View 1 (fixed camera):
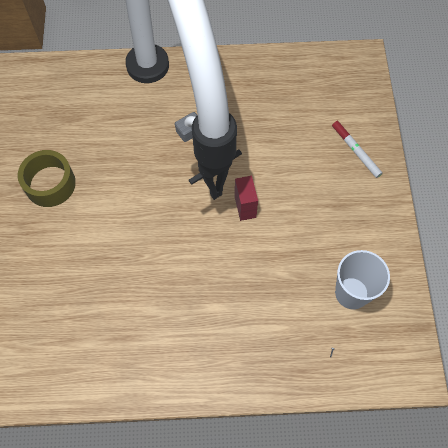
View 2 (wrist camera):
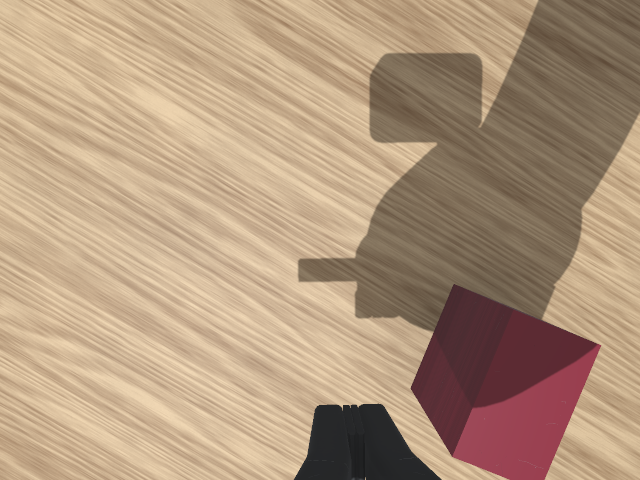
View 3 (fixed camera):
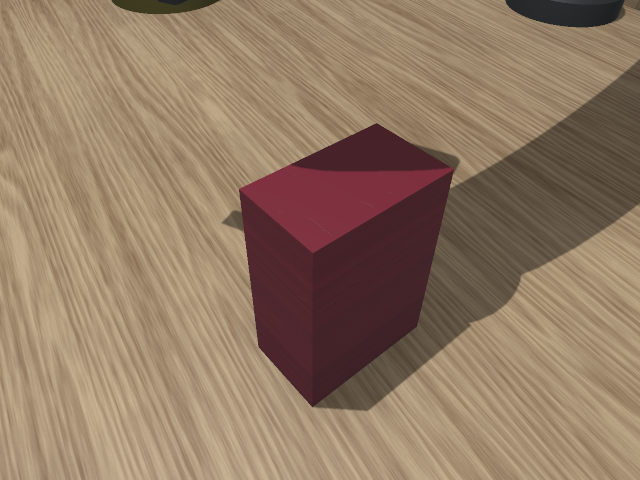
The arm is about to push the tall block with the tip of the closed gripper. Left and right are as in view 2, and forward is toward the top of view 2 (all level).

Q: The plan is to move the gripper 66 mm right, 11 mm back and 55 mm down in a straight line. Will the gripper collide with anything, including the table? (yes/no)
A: yes
